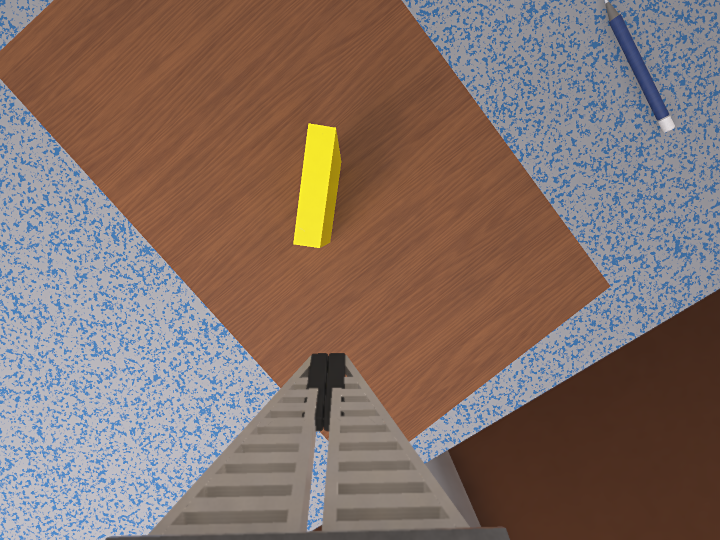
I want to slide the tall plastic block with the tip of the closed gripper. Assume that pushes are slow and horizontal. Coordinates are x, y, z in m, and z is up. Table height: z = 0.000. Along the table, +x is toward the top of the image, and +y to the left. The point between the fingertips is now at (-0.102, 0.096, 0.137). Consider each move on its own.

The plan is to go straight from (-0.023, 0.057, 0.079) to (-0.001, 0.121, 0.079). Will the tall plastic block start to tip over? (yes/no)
yes

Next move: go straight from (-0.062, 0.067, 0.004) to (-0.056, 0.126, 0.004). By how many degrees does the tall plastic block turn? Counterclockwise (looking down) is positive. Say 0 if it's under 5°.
-31

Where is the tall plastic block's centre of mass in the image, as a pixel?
(321, 195)

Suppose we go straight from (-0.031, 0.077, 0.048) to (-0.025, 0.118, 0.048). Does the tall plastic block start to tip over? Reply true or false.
true

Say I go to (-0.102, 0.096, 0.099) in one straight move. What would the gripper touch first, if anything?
Nothing
